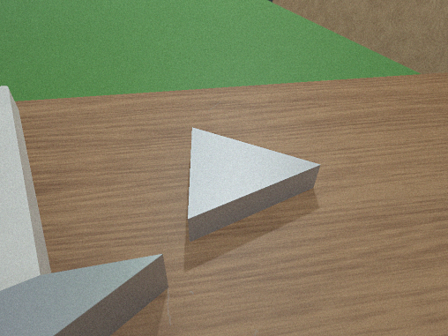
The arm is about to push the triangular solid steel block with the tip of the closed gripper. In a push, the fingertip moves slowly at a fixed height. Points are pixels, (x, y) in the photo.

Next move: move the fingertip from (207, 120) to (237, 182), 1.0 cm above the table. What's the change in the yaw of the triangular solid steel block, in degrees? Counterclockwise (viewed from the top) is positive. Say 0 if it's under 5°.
21
